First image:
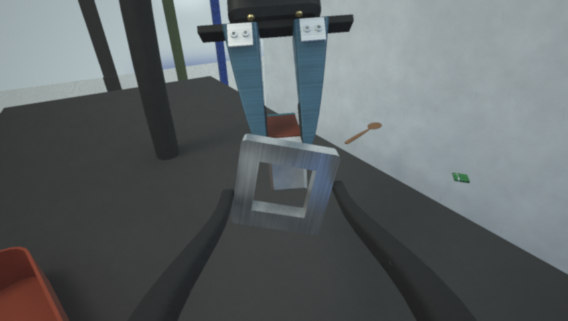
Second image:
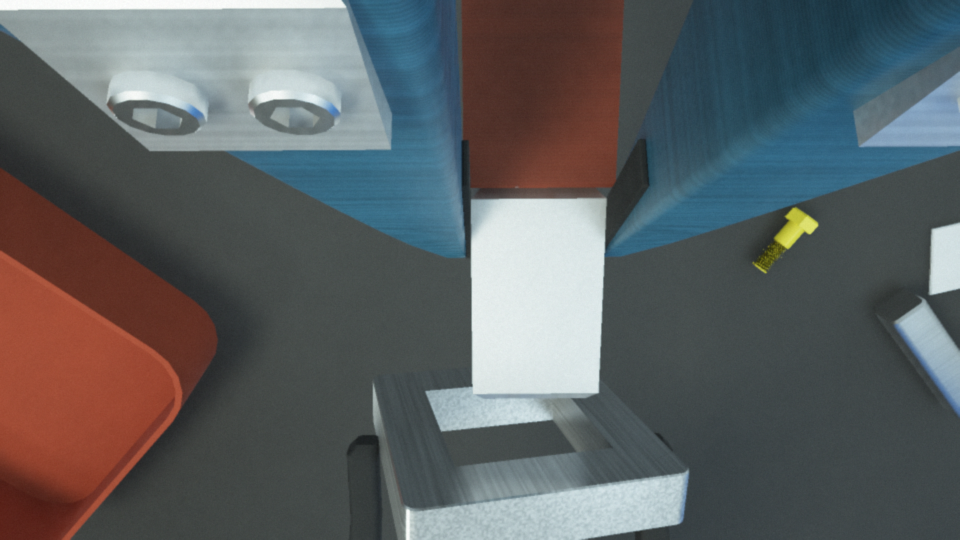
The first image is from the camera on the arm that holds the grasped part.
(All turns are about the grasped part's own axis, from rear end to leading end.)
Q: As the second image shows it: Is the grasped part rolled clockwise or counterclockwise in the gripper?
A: counterclockwise

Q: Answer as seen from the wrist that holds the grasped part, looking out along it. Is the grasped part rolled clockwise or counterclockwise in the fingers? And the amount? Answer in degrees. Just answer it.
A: clockwise, 14 degrees
